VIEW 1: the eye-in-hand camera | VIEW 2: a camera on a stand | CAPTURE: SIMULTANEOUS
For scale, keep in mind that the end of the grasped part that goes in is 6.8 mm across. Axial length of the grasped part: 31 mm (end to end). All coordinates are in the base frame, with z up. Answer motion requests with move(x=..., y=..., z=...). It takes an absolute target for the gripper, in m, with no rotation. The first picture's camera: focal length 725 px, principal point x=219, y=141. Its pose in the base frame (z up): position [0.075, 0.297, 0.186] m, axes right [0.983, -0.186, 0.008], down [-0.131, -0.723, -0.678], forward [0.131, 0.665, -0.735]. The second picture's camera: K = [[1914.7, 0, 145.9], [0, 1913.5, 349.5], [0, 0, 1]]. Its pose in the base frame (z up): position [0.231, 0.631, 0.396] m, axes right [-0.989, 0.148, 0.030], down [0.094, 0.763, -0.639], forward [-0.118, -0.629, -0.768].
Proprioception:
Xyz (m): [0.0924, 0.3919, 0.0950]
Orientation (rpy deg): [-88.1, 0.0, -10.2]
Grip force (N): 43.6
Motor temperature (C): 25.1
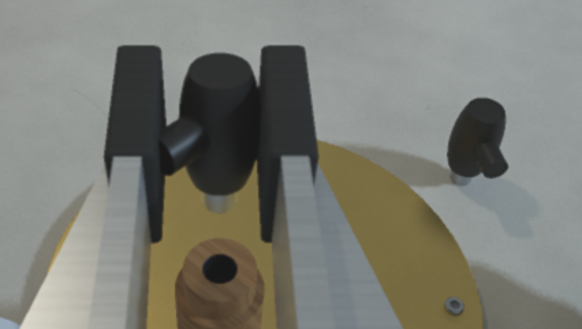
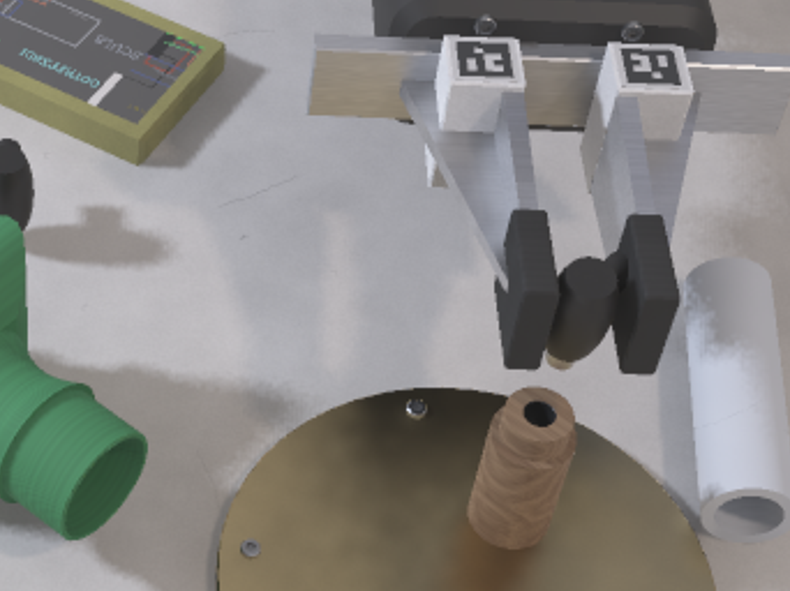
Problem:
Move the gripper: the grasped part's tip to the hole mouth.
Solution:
move(x=0.0925, y=0.3906, z=0.0733)
